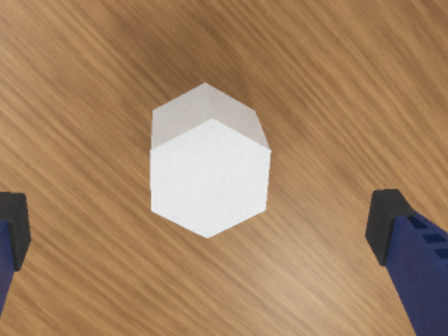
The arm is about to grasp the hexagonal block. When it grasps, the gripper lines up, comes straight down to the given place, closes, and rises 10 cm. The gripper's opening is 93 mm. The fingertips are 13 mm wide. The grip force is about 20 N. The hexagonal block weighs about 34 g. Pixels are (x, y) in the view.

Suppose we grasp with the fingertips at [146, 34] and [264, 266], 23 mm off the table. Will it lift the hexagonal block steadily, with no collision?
Yes
